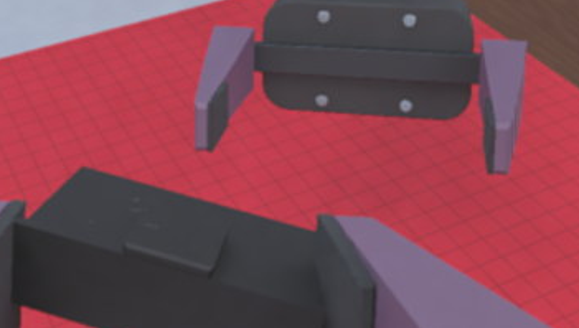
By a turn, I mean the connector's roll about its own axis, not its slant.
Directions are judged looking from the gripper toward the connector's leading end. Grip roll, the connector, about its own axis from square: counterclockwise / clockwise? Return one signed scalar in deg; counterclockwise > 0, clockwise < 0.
-10
